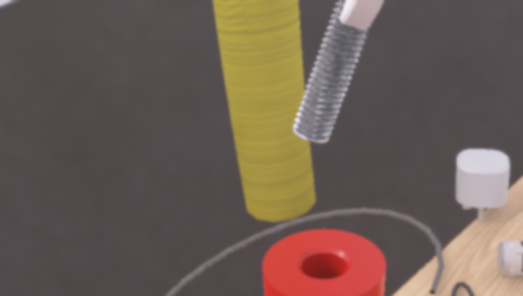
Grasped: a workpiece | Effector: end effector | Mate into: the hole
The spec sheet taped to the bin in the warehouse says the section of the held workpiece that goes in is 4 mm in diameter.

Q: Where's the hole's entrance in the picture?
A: [324, 263]
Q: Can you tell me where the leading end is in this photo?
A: [310, 134]
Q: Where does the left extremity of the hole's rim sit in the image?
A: [300, 263]
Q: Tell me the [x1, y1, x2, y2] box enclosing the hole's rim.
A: [300, 249, 347, 277]
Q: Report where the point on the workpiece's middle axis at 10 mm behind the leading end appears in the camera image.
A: [341, 46]
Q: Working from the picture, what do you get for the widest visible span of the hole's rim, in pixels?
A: 46 px
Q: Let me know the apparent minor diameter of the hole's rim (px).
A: 27 px
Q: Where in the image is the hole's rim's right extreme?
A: [347, 262]
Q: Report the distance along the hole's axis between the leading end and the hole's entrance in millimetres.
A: 10.9 mm
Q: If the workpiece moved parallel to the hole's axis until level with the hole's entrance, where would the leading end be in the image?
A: [311, 222]
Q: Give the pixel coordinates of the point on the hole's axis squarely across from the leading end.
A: [323, 169]
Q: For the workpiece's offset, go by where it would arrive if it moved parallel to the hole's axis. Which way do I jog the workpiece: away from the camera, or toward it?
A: toward
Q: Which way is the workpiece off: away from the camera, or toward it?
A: away
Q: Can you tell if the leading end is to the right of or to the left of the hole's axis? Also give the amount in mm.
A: Left, 1.3 mm
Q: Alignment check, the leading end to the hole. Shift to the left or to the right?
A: Right
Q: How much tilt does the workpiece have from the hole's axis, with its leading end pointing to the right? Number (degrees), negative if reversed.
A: -18
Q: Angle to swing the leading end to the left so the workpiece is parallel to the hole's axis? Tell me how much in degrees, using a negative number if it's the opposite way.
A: -18
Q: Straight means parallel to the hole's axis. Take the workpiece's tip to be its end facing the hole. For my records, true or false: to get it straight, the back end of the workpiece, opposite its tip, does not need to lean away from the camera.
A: True
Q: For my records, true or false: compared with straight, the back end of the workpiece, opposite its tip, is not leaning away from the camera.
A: False
